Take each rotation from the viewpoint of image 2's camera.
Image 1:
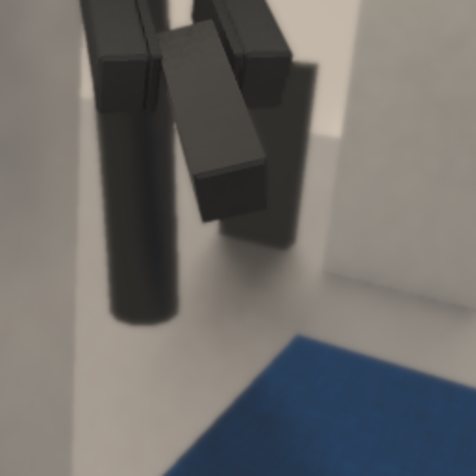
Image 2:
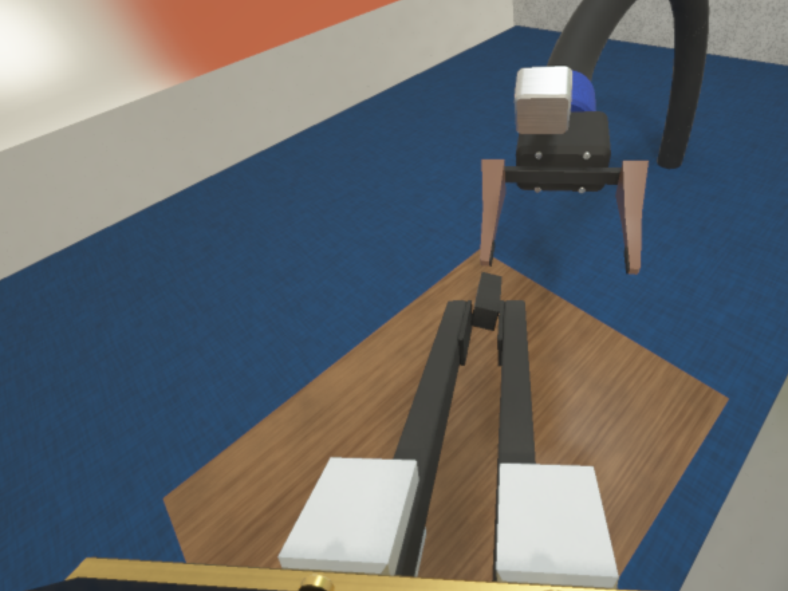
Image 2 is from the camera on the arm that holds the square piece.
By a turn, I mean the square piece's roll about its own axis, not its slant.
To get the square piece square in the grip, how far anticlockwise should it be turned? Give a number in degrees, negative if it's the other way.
15
